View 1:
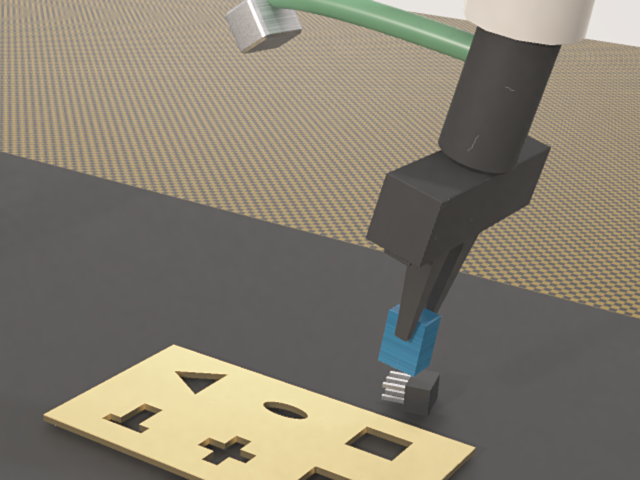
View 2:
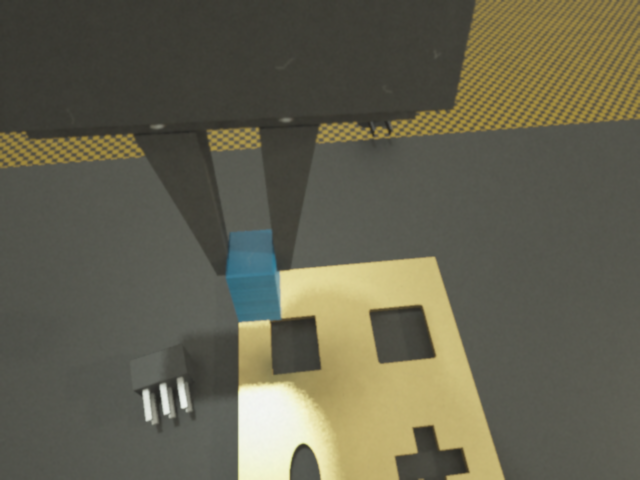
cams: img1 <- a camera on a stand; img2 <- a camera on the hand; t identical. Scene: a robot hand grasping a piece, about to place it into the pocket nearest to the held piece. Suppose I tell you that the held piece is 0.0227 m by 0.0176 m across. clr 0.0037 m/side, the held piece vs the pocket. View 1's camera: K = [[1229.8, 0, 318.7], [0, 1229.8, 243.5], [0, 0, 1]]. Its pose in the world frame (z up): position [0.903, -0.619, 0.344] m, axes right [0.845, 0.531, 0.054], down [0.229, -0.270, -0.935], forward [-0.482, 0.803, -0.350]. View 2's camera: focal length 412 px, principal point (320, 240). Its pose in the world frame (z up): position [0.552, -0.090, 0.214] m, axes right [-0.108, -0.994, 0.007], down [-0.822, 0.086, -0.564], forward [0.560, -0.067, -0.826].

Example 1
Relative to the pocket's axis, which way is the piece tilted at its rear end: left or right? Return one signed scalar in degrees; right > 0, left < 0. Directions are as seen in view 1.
7

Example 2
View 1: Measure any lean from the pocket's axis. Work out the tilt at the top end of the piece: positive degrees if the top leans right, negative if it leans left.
+7°

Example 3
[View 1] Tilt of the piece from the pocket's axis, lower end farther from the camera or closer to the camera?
Farther

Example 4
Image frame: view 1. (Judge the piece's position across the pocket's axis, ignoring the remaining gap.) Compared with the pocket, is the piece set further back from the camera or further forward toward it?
Further back
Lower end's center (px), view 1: (403, 363)
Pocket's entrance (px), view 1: (378, 443)
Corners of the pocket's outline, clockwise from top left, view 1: (343, 444), (366, 426), (413, 442), (391, 461)
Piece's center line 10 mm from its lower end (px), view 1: (407, 348)
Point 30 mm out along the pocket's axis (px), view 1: (382, 394)
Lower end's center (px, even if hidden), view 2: (260, 299)
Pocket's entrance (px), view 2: (294, 343)
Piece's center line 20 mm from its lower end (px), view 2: (255, 271)
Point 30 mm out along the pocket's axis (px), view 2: (291, 320)
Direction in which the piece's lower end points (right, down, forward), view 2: [0.01, 0.67, 0.74]
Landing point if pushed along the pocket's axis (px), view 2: (270, 337)
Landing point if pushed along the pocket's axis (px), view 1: (397, 437)

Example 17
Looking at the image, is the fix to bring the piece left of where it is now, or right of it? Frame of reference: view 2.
The fix is to bring it right.

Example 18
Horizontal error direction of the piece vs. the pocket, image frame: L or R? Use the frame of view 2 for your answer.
L
